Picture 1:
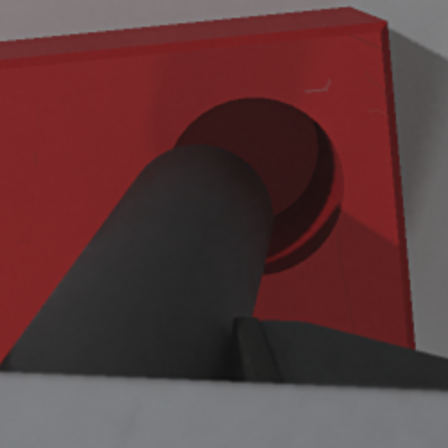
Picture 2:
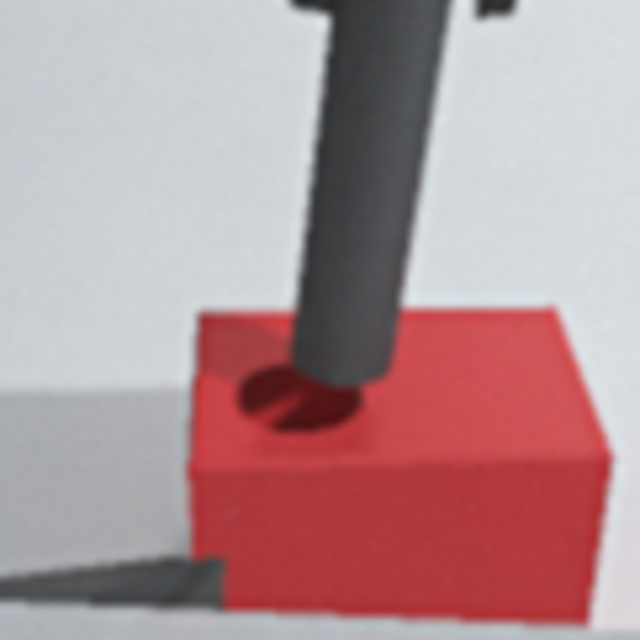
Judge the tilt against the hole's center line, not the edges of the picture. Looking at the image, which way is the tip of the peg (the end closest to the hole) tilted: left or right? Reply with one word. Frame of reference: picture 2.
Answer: left
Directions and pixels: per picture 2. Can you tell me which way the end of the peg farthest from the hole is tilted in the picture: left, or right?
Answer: Right
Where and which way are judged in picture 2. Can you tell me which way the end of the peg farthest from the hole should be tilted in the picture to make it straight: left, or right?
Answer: Left
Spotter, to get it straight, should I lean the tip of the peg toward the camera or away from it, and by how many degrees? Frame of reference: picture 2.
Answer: Away from the camera, 2°
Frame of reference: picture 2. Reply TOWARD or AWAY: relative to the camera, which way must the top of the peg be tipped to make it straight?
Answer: TOWARD
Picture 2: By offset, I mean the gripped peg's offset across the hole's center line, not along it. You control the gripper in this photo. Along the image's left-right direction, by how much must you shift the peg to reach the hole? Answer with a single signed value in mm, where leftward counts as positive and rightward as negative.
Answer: +6.7 mm
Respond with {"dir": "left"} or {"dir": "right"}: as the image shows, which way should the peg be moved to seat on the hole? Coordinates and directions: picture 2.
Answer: {"dir": "left"}
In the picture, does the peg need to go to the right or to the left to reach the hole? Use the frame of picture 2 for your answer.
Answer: It needs to go to the left.
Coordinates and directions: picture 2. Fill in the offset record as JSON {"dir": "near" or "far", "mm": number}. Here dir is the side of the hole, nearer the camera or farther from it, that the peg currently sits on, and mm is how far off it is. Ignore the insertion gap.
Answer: {"dir": "far", "mm": 2.3}
